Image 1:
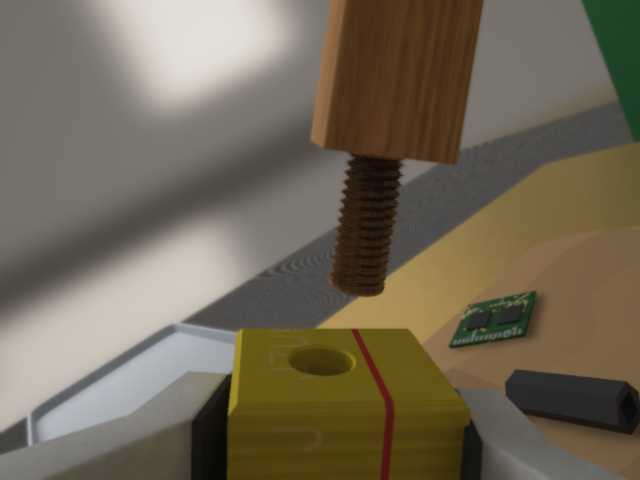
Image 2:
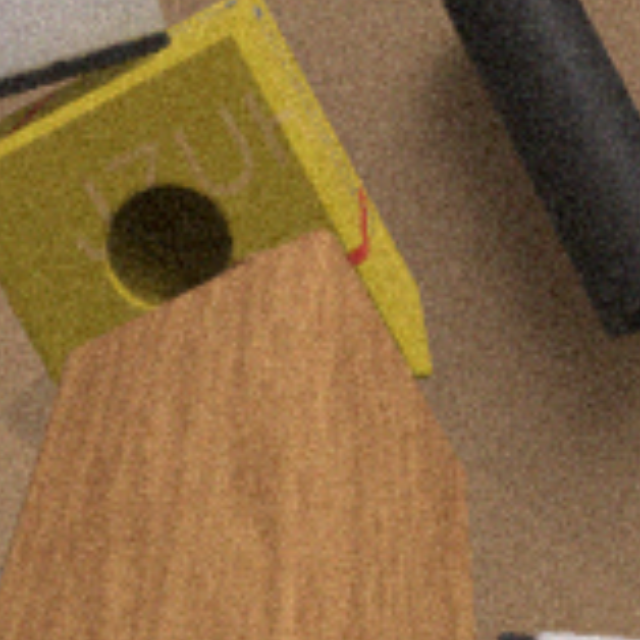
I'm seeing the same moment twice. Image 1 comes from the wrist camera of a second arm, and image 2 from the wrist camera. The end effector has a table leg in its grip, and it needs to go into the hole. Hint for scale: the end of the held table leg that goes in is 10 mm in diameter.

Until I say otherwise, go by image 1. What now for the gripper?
Tilt the table leg's rear end 5° left, pivoting on its leading end. Shift the table leg 5.1 mm left and 8.0 mm closer to the camera. Then guide it straight in.
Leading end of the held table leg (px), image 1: (356, 287)
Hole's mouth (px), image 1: (321, 359)
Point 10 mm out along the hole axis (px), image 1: (324, 301)
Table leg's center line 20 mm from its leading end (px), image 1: (373, 173)
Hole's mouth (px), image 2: (168, 247)
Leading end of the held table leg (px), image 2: (276, 307)
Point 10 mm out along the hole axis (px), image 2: (158, 274)
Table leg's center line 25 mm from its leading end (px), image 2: (262, 430)
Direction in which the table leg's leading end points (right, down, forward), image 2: [0.10, -0.21, 0.97]
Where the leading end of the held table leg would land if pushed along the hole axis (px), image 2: (280, 278)
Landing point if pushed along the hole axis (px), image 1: (352, 341)
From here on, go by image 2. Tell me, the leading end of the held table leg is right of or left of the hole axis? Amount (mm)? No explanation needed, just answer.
9.2 mm right
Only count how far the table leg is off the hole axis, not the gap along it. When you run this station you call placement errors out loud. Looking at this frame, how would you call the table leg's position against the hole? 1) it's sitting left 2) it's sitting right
2
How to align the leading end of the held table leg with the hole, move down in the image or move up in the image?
Up
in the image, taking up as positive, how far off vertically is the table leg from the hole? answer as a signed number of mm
-2.4 mm
